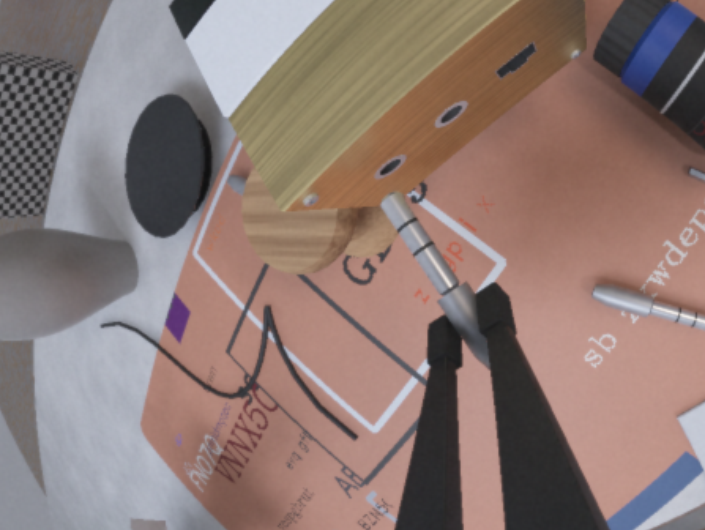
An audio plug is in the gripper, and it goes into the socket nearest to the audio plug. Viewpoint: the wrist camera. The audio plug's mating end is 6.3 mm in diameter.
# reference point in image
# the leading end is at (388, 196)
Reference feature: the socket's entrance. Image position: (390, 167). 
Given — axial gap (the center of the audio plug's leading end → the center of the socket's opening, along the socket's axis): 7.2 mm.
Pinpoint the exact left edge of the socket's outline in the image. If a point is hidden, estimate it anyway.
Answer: (379, 174)
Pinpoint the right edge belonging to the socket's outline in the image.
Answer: (400, 159)
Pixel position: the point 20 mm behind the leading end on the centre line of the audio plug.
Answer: (430, 258)
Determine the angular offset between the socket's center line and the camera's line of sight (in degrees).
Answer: 71.6°
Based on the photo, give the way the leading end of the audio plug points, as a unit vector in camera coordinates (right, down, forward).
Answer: [-0.56, -0.82, 0.10]
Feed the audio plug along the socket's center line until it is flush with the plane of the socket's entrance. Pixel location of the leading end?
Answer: (373, 175)
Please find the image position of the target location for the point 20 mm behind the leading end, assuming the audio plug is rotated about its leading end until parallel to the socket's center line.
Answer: (431, 257)
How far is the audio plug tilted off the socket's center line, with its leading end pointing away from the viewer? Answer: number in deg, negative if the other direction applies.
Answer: -0.3
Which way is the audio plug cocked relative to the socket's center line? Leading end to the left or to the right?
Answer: Right
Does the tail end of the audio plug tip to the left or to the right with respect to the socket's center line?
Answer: Left
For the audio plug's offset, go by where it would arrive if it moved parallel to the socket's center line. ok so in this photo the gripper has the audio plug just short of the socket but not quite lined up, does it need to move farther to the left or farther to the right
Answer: farther to the right
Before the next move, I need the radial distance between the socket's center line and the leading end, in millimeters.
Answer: 5.4 mm
